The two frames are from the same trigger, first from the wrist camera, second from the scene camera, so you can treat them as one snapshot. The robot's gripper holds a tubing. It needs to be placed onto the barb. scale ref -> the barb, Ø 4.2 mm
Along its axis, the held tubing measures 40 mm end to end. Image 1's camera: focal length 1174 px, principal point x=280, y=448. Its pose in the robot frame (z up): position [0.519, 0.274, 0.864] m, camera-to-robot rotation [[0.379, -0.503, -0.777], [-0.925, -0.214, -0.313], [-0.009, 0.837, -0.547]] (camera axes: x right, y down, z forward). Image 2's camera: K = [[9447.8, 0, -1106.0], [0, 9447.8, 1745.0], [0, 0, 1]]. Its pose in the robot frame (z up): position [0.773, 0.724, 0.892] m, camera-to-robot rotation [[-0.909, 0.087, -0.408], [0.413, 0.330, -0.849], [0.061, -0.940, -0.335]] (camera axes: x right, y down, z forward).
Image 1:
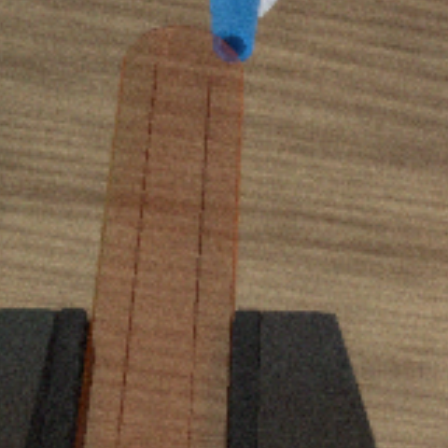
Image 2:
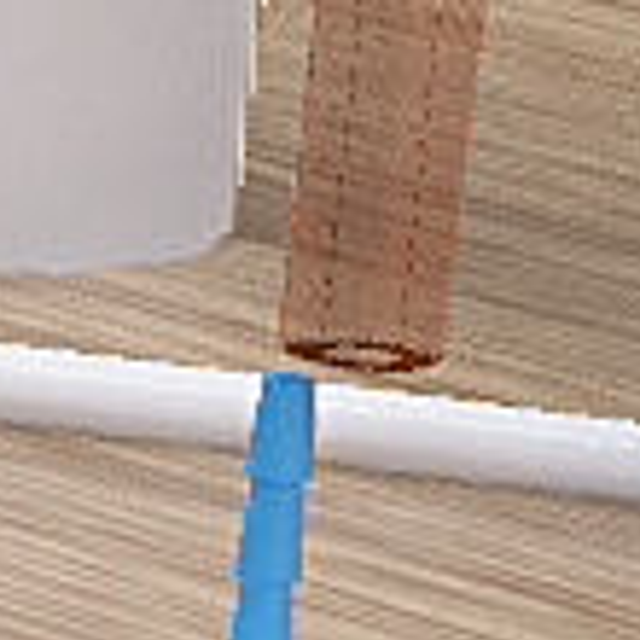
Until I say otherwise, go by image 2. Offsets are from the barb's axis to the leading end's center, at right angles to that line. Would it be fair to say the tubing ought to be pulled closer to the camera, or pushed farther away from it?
pushed

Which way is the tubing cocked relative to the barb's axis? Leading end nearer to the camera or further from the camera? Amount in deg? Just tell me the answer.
0.0 degrees

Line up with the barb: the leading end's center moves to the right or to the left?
Left

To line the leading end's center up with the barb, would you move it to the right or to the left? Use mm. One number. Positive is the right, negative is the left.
-4
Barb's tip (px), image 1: x=232, y=46
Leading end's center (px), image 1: x=183, y=74
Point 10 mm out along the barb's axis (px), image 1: x=228, y=132
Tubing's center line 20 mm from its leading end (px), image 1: x=168, y=260
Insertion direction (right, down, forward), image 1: [0.01, -0.84, 0.55]
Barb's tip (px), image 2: x=289, y=377
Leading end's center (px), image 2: x=360, y=355
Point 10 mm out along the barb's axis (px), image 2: x=308, y=210
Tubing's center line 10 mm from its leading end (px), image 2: x=379, y=187
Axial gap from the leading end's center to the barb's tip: 2 mm
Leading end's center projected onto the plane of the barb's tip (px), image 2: x=356, y=387
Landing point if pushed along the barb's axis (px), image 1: x=184, y=58
